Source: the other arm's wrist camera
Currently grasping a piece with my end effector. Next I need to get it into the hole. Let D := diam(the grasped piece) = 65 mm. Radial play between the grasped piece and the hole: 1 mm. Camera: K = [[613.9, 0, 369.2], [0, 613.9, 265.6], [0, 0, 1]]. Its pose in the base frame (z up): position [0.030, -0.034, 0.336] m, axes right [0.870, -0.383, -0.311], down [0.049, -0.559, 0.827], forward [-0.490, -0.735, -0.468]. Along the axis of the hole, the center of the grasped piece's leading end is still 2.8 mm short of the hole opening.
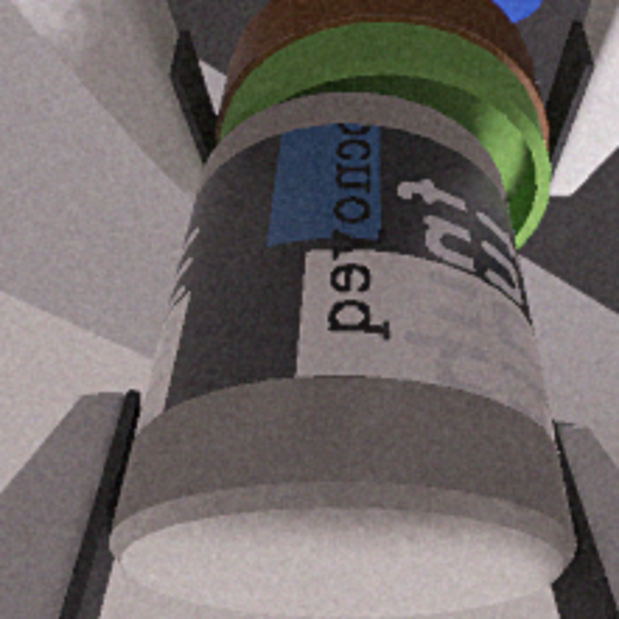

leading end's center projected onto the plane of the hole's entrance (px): (353, 204)

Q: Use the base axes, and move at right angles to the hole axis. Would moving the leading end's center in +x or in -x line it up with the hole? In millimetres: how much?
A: +x, 5.4 mm
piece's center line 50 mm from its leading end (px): (347, 432)

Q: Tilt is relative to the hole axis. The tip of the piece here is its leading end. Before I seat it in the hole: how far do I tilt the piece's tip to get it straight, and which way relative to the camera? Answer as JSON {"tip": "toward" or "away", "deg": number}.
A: {"tip": "toward", "deg": 2}

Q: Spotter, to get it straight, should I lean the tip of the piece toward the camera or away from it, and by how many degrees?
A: Toward the camera, 2°

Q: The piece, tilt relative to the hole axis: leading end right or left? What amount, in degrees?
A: 0°
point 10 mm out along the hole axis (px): (381, 239)

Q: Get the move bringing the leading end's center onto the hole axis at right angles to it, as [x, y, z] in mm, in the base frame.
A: [5.4, -2.4, -1.9]
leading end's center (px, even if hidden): (352, 214)
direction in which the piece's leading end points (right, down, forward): [0.00, -0.77, 0.63]
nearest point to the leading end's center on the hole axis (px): (381, 214)
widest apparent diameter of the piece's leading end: 284 px
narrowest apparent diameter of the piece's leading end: 201 px
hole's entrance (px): (381, 204)
